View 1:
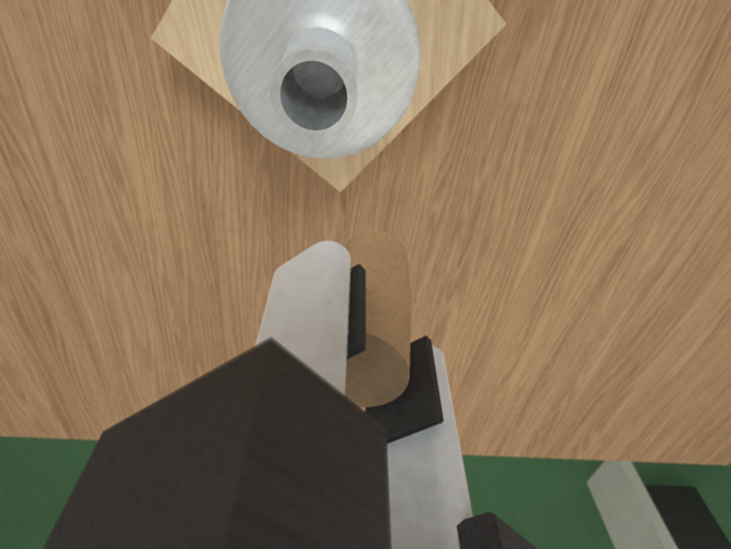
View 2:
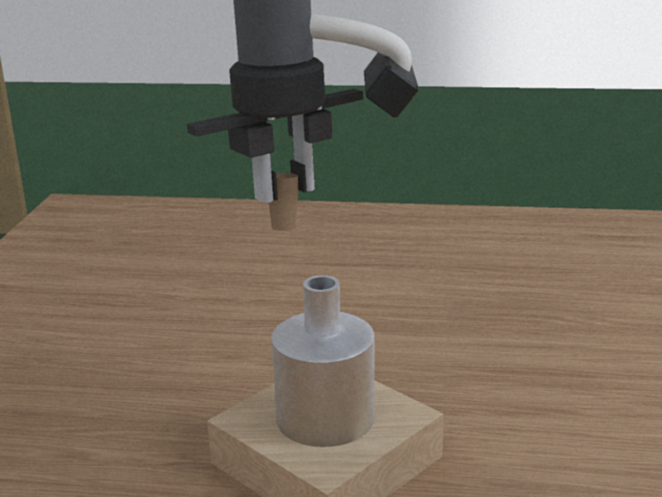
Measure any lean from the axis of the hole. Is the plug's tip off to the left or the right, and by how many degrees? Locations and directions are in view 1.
The right, 9.4°
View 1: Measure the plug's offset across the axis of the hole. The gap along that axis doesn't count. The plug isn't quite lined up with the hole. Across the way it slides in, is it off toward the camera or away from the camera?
away
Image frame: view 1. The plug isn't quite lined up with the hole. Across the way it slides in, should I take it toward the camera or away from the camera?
toward
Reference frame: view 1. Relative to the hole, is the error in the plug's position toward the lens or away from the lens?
Away from the lens
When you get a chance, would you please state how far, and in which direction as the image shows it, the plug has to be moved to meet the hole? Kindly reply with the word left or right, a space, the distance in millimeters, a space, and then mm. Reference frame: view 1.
left 17 mm
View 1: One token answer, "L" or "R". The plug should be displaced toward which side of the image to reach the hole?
L
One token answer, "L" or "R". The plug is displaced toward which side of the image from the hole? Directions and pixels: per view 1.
R
